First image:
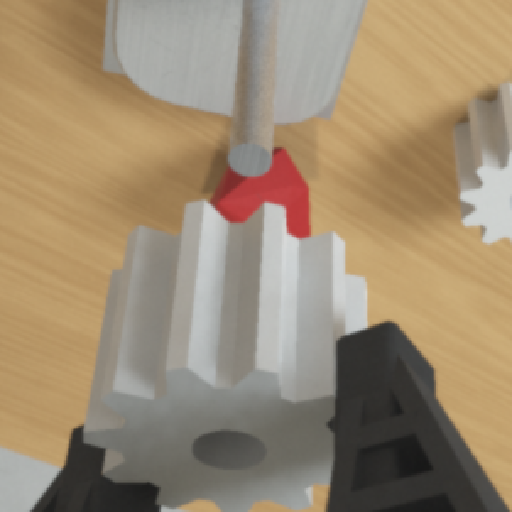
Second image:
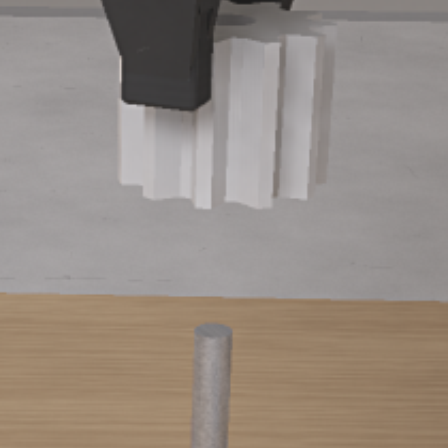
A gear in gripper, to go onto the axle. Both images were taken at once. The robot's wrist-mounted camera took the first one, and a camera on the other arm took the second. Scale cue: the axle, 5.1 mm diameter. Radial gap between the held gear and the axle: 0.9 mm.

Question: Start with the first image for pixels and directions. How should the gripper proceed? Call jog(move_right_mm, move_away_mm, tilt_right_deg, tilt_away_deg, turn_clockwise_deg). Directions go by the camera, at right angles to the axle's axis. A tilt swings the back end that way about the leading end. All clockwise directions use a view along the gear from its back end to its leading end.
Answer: jog(0.0, 0.6, 0, 0, 0)
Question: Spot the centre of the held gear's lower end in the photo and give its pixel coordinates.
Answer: [240, 292]
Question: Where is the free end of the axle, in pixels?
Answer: [250, 160]
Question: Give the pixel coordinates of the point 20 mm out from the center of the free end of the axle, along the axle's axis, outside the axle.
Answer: [240, 287]
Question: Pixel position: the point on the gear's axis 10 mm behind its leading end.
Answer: [235, 368]
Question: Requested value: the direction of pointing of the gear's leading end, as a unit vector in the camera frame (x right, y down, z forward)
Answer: [-0.02, -0.82, 0.57]
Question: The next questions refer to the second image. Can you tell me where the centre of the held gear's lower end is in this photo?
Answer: [222, 177]
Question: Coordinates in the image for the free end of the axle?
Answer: [213, 330]
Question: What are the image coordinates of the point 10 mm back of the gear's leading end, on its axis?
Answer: [225, 98]
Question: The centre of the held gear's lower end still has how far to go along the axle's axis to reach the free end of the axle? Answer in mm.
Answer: 21 mm
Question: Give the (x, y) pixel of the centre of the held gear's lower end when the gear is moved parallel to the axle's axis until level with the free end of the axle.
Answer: [216, 332]
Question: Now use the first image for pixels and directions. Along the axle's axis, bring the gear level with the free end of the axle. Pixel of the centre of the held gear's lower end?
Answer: [250, 156]
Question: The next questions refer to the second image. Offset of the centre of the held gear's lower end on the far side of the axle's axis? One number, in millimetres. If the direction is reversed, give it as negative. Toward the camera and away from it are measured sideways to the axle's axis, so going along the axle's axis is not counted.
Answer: -1
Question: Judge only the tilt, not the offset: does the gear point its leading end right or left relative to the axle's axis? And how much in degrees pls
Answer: 0°
